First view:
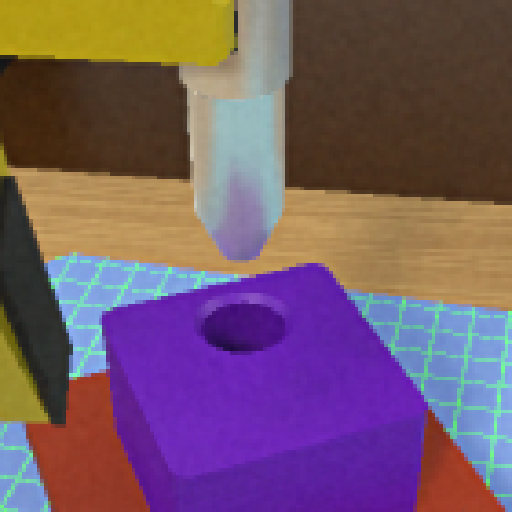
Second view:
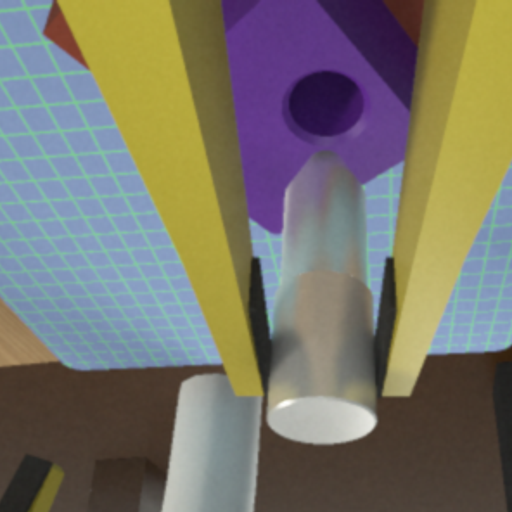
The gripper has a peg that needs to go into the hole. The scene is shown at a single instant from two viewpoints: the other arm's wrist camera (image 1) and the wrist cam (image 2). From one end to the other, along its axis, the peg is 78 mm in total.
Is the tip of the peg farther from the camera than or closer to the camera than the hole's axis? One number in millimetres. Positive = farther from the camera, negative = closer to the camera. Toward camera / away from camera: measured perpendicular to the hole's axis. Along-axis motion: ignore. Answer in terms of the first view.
0
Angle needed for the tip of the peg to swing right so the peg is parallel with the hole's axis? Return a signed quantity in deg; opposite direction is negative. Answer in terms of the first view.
-0.2
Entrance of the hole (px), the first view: [243, 321]
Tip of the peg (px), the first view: [241, 250]
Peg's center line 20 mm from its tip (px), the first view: [238, 178]
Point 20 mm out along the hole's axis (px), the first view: [241, 256]
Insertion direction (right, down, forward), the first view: [-0.01, 0.73, 0.68]
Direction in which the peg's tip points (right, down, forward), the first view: [0.00, 0.73, 0.69]
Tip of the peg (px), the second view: [326, 164]
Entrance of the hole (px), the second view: [326, 110]
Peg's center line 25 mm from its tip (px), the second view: [324, 235]
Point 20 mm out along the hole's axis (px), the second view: [326, 160]
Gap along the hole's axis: 22 mm
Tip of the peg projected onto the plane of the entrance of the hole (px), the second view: [326, 109]
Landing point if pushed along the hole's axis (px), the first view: [243, 321]
